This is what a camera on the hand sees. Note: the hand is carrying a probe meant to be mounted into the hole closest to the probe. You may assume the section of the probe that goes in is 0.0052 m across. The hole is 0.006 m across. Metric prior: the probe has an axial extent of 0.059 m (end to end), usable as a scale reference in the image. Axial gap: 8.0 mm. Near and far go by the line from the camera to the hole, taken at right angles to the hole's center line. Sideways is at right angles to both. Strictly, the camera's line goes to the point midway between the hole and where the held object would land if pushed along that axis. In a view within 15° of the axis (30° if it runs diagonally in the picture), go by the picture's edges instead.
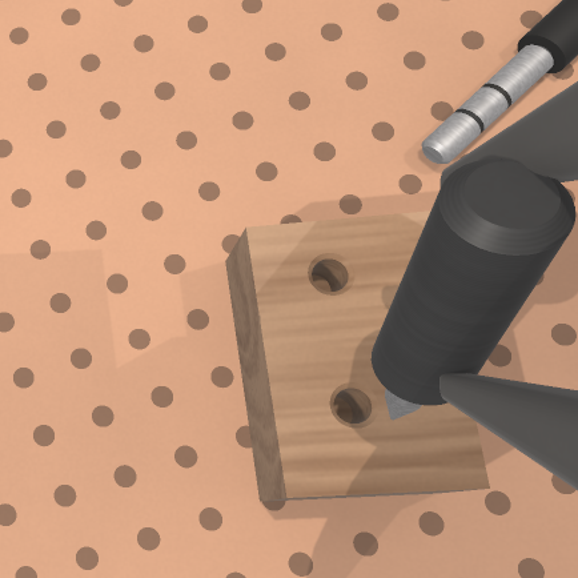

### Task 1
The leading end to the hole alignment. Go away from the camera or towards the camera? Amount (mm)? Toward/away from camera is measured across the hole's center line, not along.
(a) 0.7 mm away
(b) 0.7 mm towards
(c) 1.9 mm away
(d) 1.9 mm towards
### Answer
d
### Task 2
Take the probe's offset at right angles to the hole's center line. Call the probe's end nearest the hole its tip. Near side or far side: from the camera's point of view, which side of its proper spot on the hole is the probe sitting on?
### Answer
Far side
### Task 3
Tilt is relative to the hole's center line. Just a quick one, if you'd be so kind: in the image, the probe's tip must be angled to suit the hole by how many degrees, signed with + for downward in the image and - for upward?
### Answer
-17°
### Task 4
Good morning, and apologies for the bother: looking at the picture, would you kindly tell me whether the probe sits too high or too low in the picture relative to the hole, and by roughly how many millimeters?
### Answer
Too low, by 3.9 mm
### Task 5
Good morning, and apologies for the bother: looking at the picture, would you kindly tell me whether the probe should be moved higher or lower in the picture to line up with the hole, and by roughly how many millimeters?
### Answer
Higher, by 3.9 mm
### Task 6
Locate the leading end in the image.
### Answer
x=392, y=417
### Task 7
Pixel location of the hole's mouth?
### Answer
x=354, y=405
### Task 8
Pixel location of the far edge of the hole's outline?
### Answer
x=371, y=398
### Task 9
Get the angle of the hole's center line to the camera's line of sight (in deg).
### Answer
18°
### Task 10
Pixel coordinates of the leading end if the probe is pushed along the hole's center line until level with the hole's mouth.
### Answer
x=376, y=423
